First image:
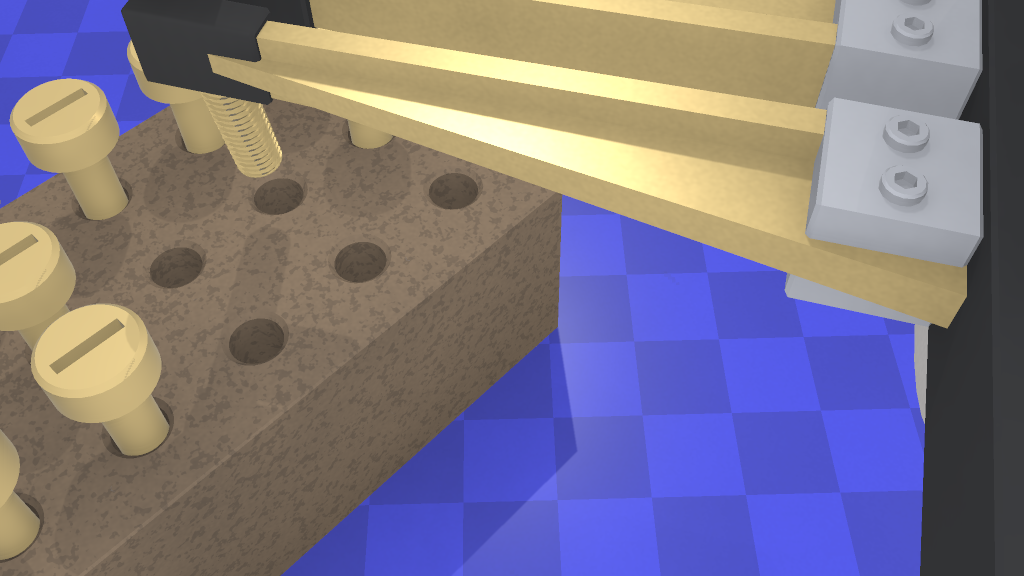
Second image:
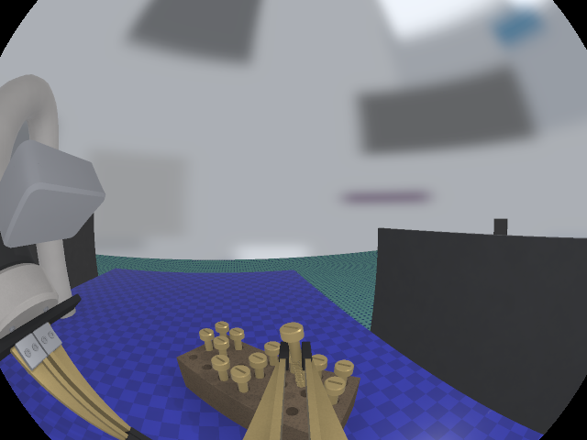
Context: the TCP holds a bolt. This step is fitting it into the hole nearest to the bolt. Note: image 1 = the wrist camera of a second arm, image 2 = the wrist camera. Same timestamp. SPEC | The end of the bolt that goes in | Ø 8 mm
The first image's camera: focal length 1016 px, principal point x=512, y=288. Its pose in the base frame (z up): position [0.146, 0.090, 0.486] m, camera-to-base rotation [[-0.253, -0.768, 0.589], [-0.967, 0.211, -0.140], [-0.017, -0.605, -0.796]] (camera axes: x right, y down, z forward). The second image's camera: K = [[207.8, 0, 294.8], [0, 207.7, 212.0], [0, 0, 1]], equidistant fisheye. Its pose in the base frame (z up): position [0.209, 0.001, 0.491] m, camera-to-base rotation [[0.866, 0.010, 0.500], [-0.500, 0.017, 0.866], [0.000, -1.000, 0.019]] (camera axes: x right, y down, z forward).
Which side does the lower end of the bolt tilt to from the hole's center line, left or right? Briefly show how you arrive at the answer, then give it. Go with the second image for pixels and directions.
Lower end at x=301, y=384
50 mm back along its center line: x=292, y=333
If it were straight, that would be at x=302, y=333
The difference has a component of 10.8 px left
At about 1.55 px/mm, that's 10.8 / 1.55 = 7.0 mm
Its top leans asin(7.0 / 50) = 8° that way, so its lower end points right
Answer: right
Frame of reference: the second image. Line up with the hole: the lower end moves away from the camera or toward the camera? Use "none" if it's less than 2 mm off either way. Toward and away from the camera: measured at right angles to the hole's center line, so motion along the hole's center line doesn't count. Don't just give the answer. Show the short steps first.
The second image: lower end at x=301, y=384, hole at x=305, y=392
The first image: lower end at x=259, y=159, hole at x=277, y=192
Let g be the gap along the axis, d the offset away from the second image's camera, and s the offset to the right in the second image
s ≈ -3.2 mm
In the second image it looks 7.0 mm out along the axis: 0.66 g + 0.75 d + 0.01 s = 7.0
In the first image it looks -1.3 mm across the axis (right is positive): -0.79 d + 0.62 s = -1.3
Solving: g = 11.6 mm, d = -0.9 mm
Answer: none
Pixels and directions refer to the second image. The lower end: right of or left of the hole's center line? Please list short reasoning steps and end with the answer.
Lower end at x=301, y=384, hole at x=305, y=392
Gap along the axis ≈ 11.7 mm
Pushed straight in, it lands at x=301, y=393
Its miss has a component of 4.1 px left
Scale that way ≈ 1.29 px/mm
Offset = 4.1 / 1.29 = 3.2 mm
Answer: left
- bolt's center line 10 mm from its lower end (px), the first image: x=242, y=121
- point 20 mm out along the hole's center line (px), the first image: x=252, y=108
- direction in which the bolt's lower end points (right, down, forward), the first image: [0.06, 0.49, 0.87]
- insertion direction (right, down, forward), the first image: [0.02, 0.60, 0.80]
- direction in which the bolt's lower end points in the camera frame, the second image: [0.14, 0.99, -0.02]
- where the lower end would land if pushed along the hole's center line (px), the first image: x=274, y=206
